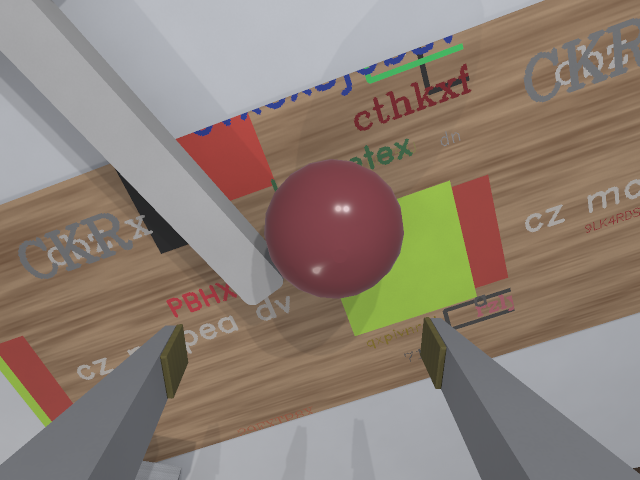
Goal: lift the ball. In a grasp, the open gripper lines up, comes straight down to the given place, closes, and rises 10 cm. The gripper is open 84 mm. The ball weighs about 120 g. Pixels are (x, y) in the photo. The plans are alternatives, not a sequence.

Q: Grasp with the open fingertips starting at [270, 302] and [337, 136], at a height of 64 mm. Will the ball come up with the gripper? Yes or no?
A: No

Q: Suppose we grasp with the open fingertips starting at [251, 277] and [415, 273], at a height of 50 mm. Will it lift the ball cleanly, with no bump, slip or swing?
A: No.
